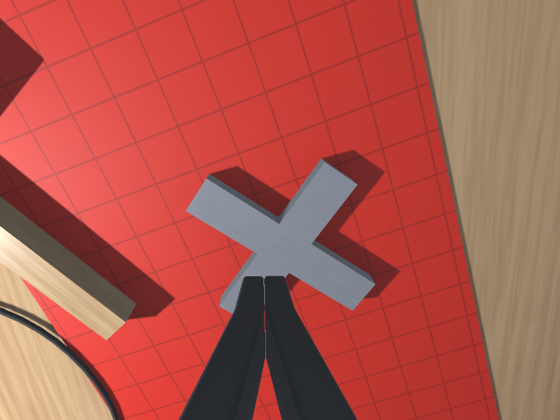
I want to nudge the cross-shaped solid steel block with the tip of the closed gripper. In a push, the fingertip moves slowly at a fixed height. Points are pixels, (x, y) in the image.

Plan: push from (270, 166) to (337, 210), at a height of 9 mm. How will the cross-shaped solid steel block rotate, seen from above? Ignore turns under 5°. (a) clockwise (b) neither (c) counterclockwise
a
